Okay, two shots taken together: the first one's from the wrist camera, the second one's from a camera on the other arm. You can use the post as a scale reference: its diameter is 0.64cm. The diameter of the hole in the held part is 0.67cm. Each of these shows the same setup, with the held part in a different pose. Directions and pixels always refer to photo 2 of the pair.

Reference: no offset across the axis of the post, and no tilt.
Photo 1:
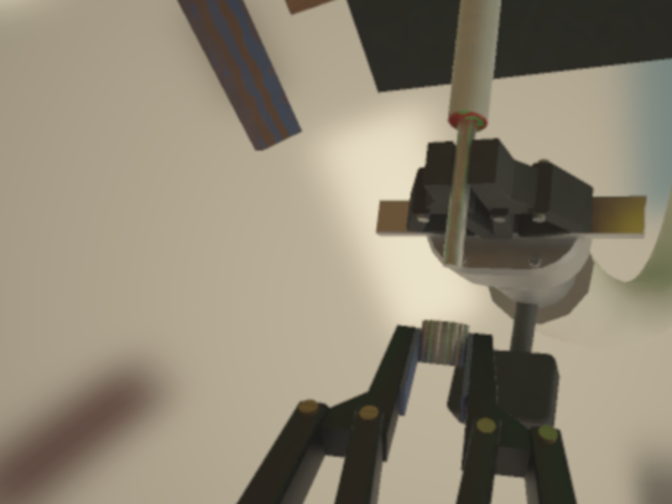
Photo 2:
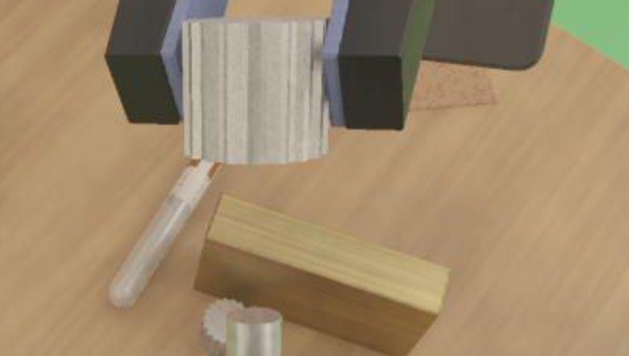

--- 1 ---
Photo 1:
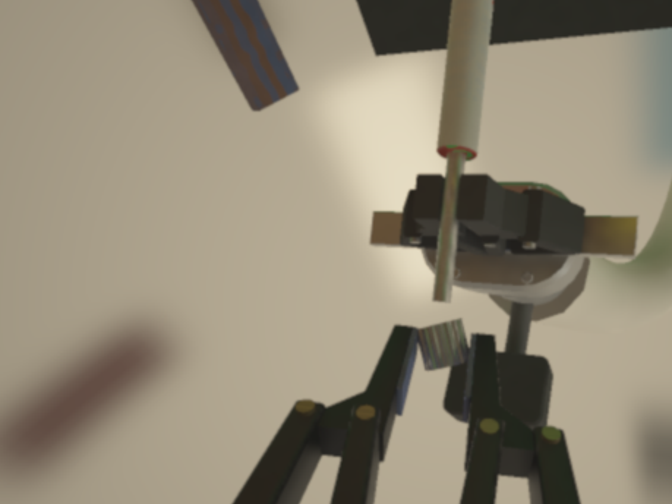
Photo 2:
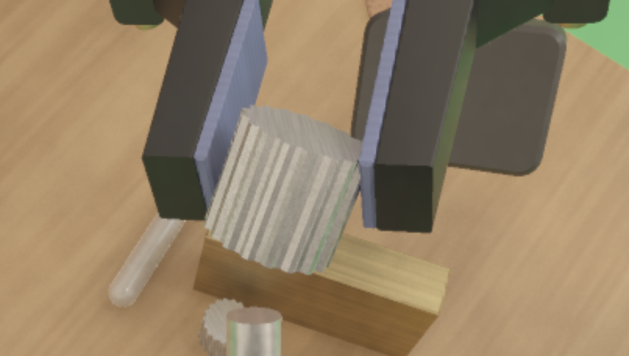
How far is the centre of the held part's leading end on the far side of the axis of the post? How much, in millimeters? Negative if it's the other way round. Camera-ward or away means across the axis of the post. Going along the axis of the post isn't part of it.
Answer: 5.5
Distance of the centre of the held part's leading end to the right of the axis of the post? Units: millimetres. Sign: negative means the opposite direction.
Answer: 1.4
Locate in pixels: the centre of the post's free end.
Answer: [253, 315]
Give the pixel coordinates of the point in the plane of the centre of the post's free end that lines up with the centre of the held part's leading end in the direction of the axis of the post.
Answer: [266, 301]
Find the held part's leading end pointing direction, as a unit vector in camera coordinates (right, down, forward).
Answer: [-0.29, 0.83, 0.48]
